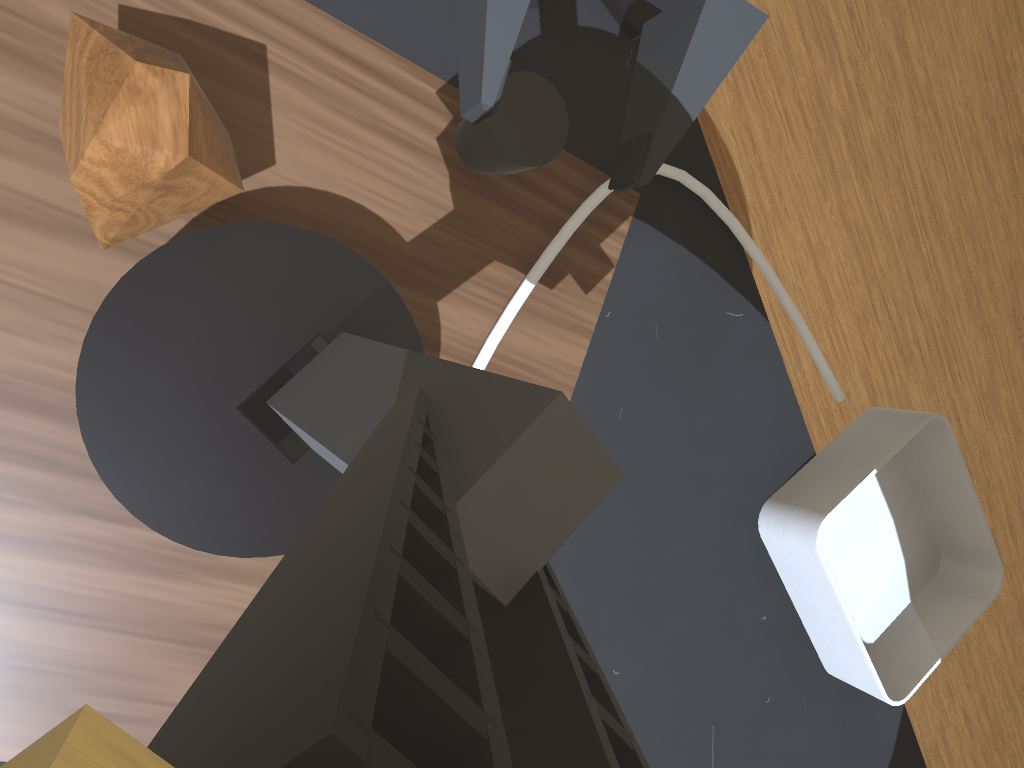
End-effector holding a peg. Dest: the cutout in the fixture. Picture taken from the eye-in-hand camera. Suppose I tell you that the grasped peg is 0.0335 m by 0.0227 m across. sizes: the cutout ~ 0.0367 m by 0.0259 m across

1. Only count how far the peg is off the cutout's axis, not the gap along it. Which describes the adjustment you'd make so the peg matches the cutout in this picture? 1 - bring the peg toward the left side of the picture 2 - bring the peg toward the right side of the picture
1

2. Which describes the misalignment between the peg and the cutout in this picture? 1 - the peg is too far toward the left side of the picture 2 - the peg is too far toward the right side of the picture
2

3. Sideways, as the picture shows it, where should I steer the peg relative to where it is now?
Further left

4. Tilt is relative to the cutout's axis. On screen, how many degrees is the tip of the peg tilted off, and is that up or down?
4°, up

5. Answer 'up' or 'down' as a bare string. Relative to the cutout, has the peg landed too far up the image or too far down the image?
up

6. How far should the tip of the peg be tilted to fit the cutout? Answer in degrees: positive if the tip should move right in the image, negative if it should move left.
+3°

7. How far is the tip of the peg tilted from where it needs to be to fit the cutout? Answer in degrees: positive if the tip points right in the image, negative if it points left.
-3°

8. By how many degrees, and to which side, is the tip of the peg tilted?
3° to the left
